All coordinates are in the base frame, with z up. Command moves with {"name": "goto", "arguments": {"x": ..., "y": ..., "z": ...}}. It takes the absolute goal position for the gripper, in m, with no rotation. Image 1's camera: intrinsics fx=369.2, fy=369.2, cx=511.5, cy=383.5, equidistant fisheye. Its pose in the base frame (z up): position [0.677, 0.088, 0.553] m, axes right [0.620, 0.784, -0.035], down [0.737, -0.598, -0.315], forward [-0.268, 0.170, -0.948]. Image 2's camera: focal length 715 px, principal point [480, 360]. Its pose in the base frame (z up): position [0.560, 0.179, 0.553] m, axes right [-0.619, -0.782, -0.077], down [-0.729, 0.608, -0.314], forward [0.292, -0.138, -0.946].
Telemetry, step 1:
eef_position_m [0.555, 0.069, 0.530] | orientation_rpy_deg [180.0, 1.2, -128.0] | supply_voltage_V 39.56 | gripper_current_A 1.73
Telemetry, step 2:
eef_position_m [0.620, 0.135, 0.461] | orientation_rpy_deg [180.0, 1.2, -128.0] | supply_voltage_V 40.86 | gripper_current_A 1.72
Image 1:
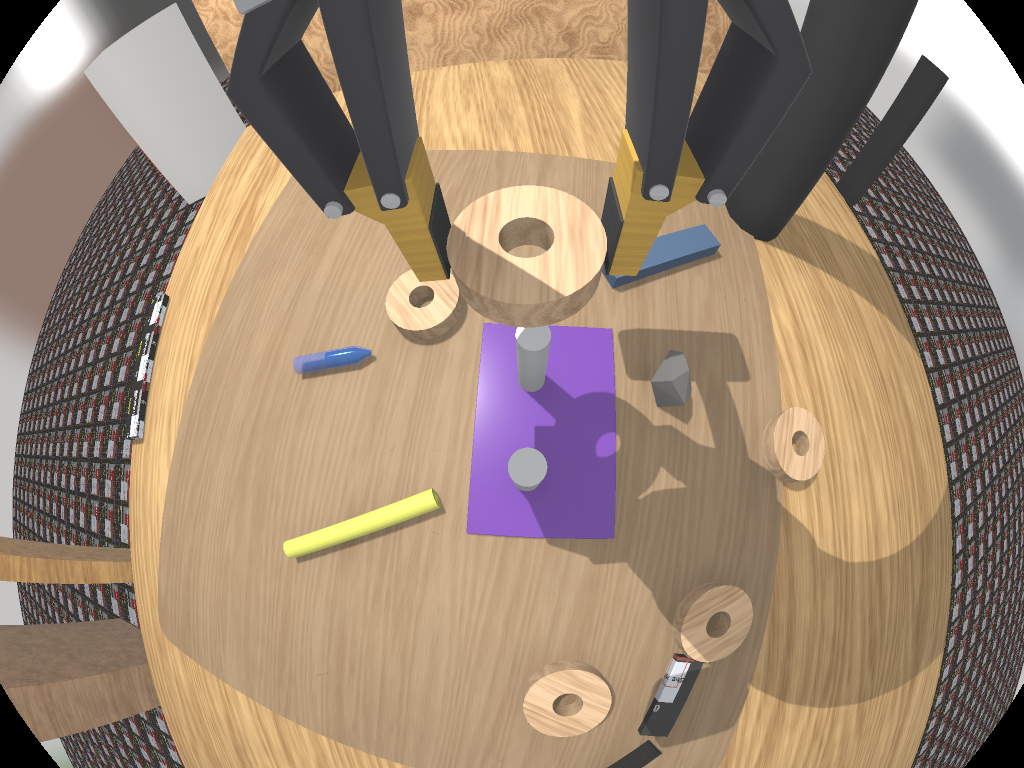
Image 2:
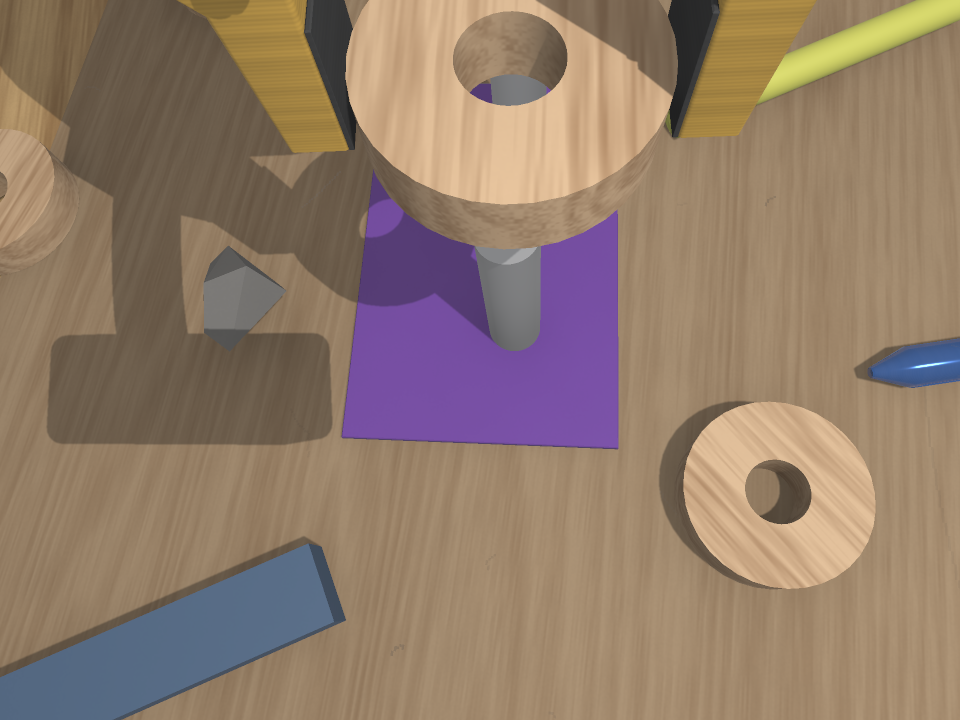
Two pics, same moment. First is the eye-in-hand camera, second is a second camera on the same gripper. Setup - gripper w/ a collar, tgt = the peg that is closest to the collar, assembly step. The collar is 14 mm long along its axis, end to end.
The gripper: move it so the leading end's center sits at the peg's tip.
{"name": "goto", "arguments": {"x": 0.624, "y": 0.135, "z": 0.415}}
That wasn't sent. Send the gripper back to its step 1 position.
{"name": "goto", "arguments": {"x": 0.555, "y": 0.069, "z": 0.530}}
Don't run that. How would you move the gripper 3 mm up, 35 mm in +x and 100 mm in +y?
{"name": "goto", "arguments": {"x": 0.655, "y": 0.235, "z": 0.464}}
